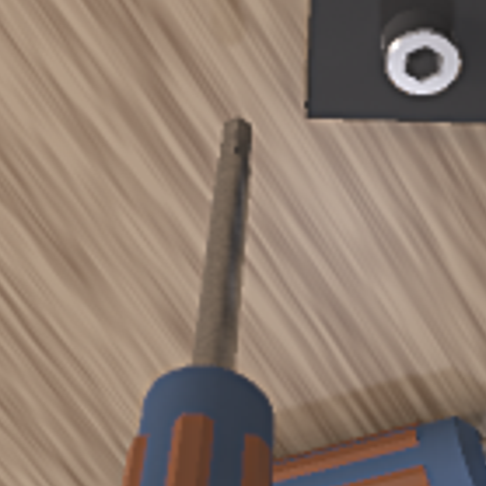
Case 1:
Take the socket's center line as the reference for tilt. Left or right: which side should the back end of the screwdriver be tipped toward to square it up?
Right
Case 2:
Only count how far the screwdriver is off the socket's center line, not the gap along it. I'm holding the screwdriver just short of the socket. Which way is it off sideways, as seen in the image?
Left.
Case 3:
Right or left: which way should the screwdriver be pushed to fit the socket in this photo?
It should be pushed to the right.
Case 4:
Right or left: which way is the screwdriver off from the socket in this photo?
It's off to the left.
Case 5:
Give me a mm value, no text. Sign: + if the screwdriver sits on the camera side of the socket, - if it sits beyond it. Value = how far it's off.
-8.4
